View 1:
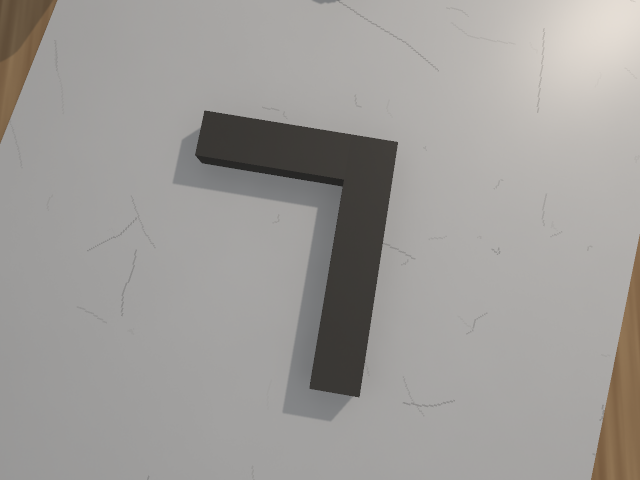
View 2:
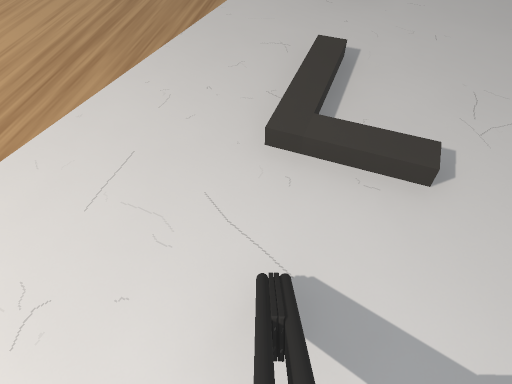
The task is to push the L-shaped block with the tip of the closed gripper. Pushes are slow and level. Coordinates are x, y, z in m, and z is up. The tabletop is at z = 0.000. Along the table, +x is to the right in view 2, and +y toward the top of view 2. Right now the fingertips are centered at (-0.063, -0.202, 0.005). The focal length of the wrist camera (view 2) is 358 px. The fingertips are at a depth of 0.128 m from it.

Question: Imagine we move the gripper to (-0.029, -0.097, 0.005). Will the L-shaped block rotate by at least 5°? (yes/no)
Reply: no
